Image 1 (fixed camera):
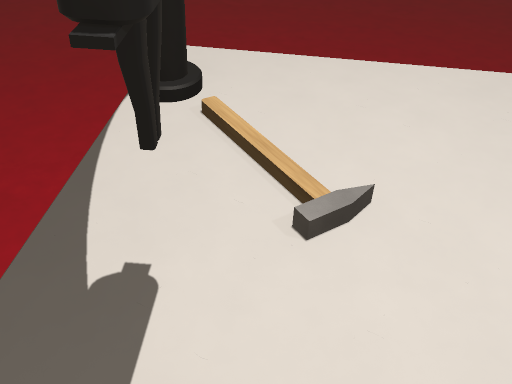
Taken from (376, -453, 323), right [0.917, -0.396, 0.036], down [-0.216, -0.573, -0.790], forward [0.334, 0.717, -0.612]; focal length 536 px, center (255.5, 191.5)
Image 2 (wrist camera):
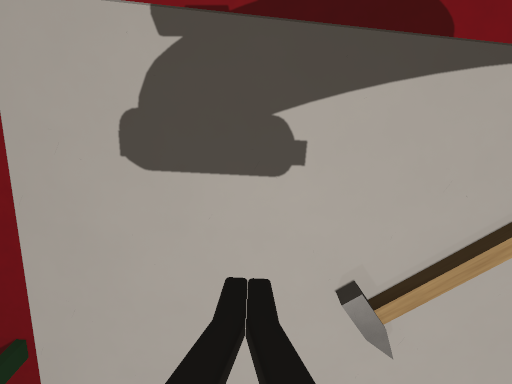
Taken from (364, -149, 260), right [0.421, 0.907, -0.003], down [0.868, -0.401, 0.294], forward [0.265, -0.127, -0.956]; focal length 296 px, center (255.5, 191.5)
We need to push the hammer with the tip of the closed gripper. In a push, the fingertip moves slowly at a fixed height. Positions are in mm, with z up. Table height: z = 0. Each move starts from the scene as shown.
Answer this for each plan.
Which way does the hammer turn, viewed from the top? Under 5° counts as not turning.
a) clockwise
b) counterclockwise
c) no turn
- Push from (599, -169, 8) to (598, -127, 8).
c
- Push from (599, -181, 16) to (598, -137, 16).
c
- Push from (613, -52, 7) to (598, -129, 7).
b
